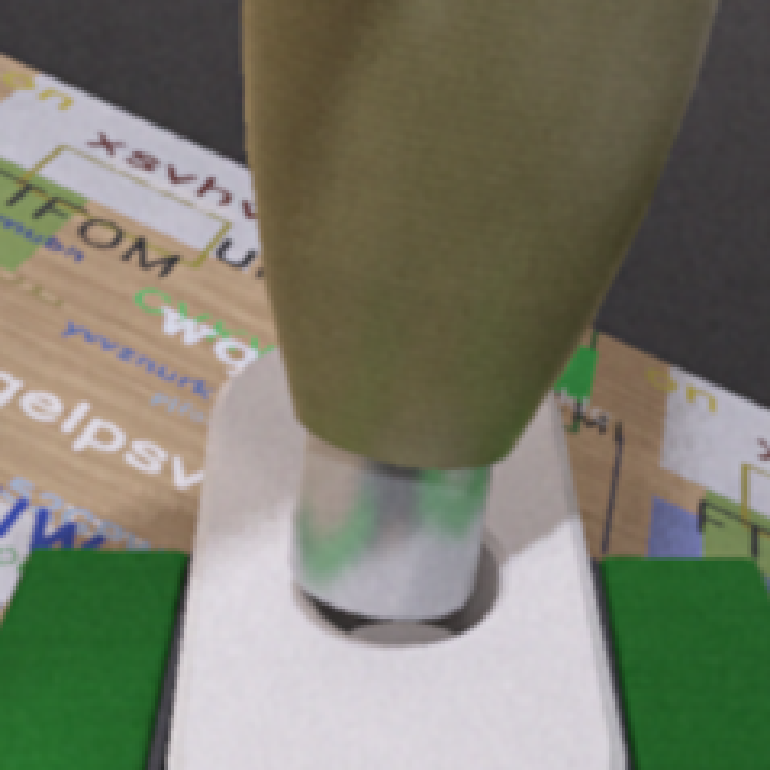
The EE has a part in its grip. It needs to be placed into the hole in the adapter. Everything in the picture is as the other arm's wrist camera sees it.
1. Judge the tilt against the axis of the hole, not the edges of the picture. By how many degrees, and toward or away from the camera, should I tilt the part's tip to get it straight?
17 degrees, away from the camera.
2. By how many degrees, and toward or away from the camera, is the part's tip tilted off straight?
17 degrees, toward the camera.
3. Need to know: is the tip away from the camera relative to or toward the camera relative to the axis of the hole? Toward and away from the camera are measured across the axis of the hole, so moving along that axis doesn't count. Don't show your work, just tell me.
toward
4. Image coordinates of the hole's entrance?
(404, 569)
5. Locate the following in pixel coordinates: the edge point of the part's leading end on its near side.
(381, 618)
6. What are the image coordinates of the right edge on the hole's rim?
(501, 570)
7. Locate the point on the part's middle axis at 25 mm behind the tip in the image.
(453, 131)
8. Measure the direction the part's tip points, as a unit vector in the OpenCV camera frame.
[-0.16, 0.98, 0.08]
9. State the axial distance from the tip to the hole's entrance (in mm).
2 mm
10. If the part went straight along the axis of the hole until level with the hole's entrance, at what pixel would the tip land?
(378, 602)
